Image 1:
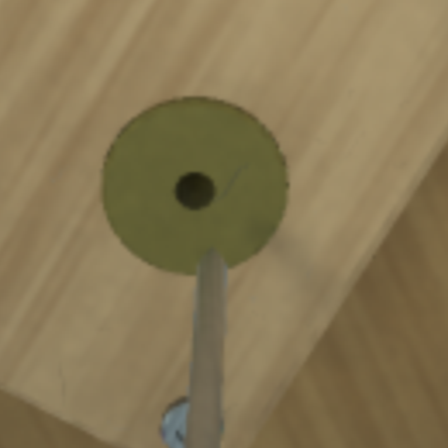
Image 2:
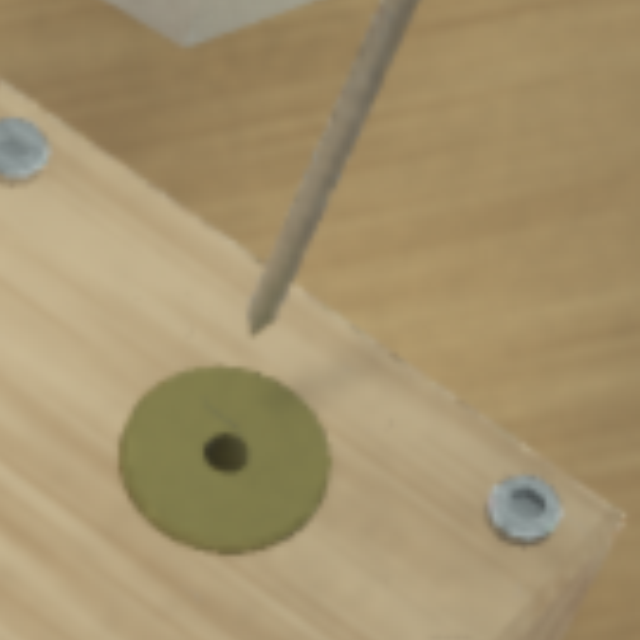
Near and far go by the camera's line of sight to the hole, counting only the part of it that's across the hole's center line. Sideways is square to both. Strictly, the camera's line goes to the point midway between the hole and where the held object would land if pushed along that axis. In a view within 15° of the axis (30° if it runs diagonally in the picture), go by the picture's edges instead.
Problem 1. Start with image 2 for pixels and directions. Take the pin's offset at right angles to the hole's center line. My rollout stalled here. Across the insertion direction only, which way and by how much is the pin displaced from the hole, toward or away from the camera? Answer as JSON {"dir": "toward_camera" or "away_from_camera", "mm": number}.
{"dir": "away_from_camera", "mm": 0.9}
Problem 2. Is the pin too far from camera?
Yes
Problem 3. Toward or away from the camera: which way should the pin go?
Toward the camera
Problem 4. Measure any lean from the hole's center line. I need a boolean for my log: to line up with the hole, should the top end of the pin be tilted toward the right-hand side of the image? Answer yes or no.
no
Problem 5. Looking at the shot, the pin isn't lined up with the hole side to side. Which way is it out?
Left
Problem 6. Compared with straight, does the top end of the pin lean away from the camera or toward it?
toward
